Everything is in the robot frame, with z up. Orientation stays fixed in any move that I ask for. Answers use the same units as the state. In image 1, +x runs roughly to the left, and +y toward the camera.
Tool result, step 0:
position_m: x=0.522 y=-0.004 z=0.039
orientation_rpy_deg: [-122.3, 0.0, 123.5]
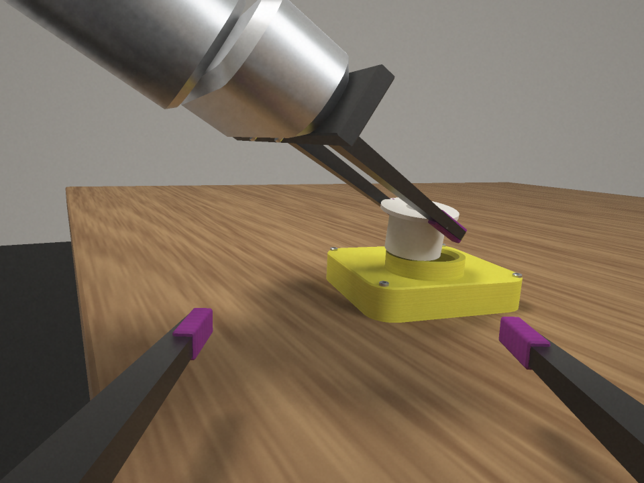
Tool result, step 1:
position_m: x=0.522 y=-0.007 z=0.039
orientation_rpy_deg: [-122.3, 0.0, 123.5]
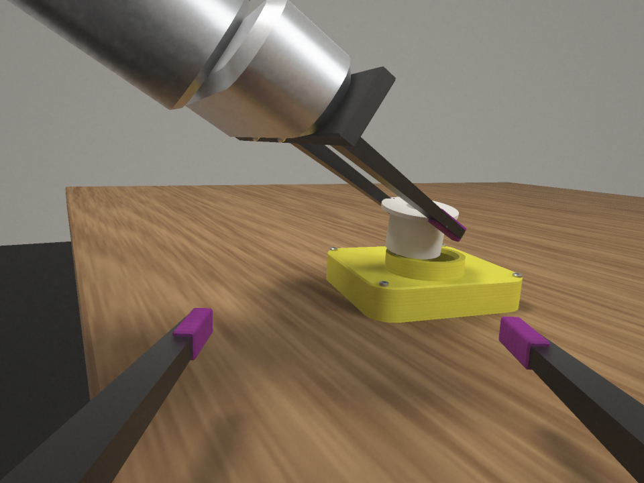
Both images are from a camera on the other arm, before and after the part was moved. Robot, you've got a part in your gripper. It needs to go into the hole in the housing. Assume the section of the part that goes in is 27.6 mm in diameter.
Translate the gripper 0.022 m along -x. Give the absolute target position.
x=0.500 y=-0.007 z=0.039
